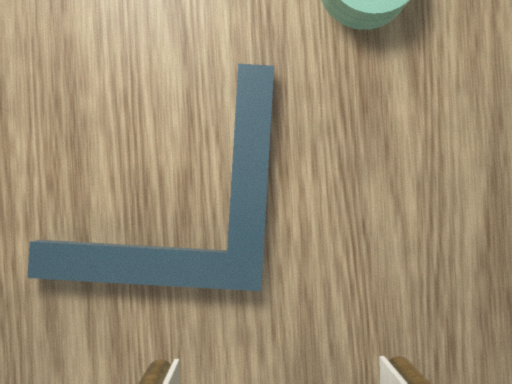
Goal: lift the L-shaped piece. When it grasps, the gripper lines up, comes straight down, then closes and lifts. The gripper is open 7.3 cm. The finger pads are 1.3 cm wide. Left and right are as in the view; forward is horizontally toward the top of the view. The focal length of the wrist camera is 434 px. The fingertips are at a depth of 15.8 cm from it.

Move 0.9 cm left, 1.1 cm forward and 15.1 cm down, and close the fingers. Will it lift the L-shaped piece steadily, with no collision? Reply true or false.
false
